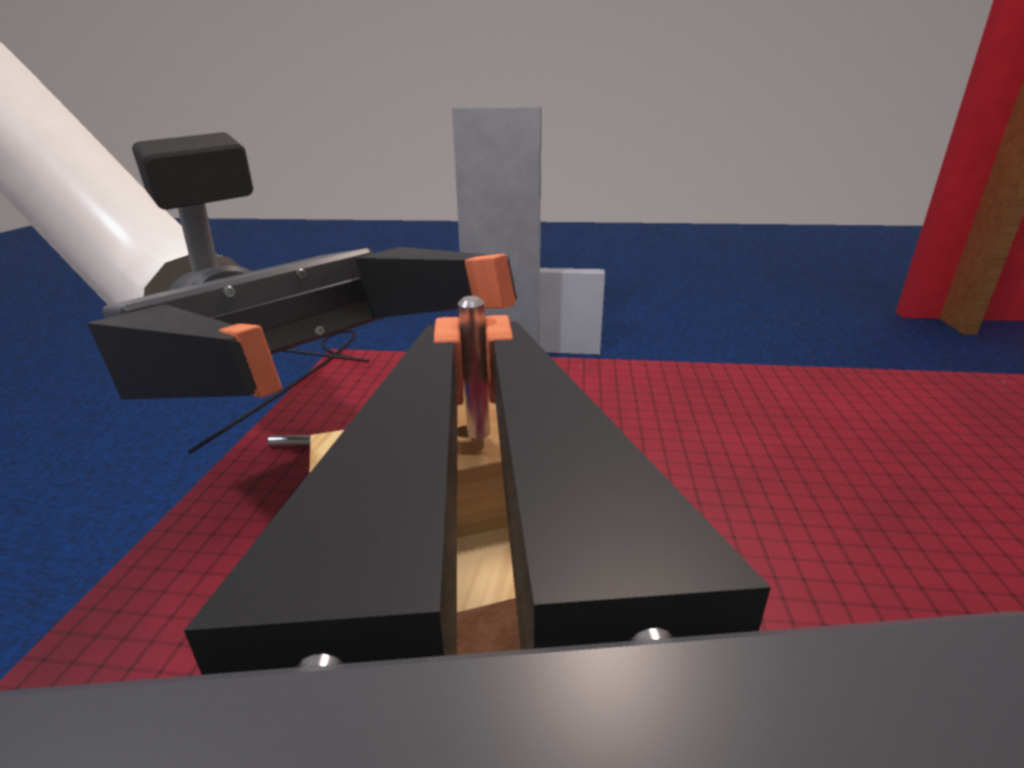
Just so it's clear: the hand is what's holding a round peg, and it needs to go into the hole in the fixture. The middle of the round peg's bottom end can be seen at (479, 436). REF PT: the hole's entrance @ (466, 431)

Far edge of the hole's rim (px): (466, 425)
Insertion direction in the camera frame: [0.01, 0.89, 0.46]
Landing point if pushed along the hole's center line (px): (479, 436)
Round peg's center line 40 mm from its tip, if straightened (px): (473, 313)
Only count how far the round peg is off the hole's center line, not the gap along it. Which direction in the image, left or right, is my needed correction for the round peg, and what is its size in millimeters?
Left, 3.9 mm
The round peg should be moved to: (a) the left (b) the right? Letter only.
a
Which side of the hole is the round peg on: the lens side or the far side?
the lens side
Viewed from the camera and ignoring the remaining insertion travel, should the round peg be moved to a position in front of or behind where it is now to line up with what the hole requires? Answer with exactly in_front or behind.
behind
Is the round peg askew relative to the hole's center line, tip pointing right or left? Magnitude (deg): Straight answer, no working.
Right, 1°
